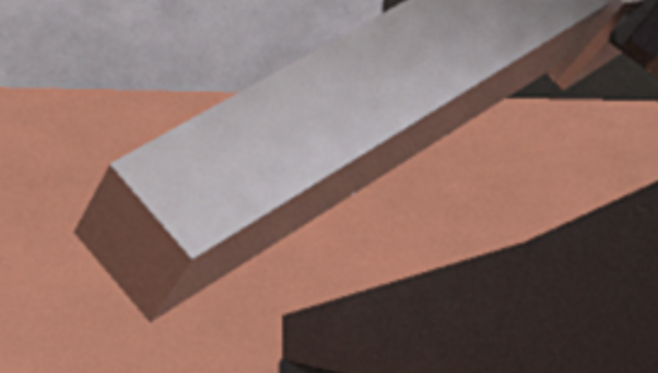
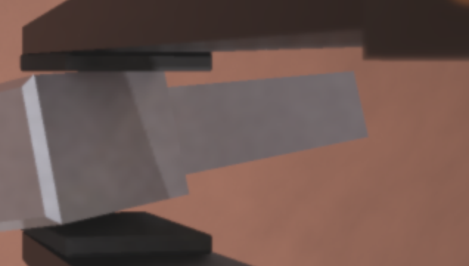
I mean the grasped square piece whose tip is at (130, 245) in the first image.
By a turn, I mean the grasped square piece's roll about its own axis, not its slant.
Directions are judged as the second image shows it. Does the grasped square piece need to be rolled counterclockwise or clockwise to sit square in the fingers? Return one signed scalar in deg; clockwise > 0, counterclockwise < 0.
+11.7
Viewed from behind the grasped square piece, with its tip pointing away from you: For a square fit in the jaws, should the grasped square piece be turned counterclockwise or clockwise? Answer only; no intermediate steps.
clockwise
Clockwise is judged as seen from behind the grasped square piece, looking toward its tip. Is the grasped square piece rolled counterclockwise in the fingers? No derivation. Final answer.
yes
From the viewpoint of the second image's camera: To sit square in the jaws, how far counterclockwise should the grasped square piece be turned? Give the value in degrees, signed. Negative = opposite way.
-11.7
